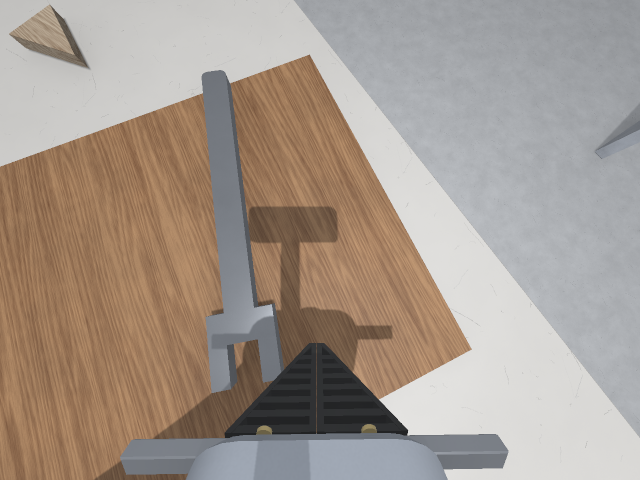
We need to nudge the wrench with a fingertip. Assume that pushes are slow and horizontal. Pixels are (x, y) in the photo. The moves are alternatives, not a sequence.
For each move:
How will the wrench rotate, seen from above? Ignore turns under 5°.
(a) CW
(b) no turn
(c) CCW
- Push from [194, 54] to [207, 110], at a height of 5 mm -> b
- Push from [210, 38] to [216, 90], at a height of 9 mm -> b
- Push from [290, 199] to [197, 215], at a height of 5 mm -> c
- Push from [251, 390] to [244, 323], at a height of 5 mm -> b
